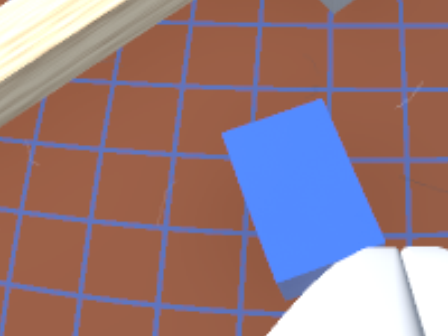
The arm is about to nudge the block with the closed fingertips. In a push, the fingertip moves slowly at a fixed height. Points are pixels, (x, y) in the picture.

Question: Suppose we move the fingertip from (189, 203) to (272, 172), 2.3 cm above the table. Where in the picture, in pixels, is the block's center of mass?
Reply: (303, 204)

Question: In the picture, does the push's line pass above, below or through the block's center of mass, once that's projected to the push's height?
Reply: Above it

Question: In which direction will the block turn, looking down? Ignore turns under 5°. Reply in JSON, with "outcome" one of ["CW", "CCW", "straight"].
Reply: {"outcome": "CW"}
